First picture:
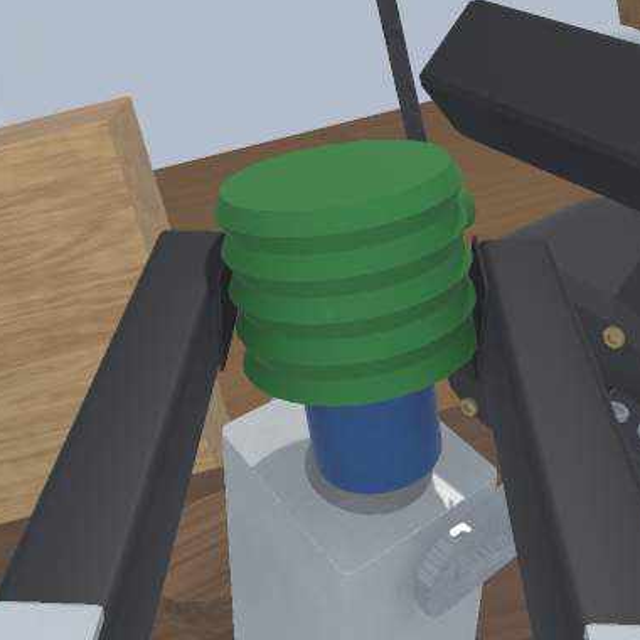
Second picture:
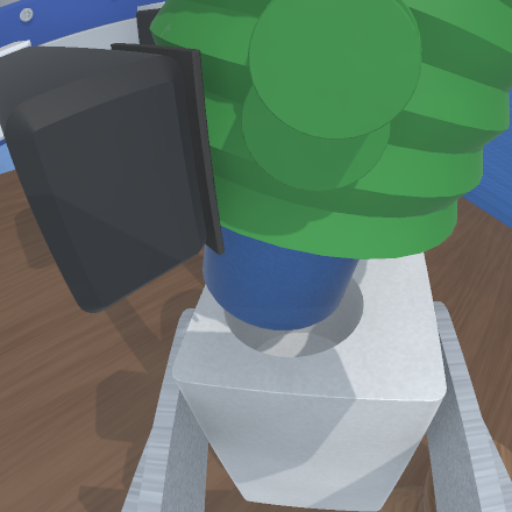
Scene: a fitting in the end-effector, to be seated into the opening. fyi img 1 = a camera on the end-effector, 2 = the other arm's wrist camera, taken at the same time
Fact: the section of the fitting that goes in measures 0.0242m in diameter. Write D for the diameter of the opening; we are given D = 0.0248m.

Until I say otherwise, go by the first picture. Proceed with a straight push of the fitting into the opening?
Not yet. Tilt the fitting's tail end 10° right and 11° towards the camera, pivoting on its leading end. Move the fitting 2 mm left and 3 mm away from the camera. Then push it straight in.
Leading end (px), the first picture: (378, 454)
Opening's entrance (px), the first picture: (368, 462)
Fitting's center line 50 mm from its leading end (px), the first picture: (339, 202)
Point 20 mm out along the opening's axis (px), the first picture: (372, 381)
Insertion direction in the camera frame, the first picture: [-0.02, 0.90, 0.45]
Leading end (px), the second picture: (273, 276)
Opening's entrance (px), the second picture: (293, 300)
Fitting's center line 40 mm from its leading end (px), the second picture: (342, 33)
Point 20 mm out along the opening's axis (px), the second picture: (287, 201)
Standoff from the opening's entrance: 5 mm
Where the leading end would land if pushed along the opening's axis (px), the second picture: (275, 297)
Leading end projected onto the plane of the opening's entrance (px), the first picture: (377, 473)

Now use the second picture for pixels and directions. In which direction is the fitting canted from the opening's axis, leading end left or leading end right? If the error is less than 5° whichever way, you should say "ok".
Left

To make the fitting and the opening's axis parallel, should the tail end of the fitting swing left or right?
Left

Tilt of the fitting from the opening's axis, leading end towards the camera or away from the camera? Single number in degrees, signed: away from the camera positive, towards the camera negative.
3

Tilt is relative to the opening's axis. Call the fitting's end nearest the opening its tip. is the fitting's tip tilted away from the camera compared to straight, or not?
yes
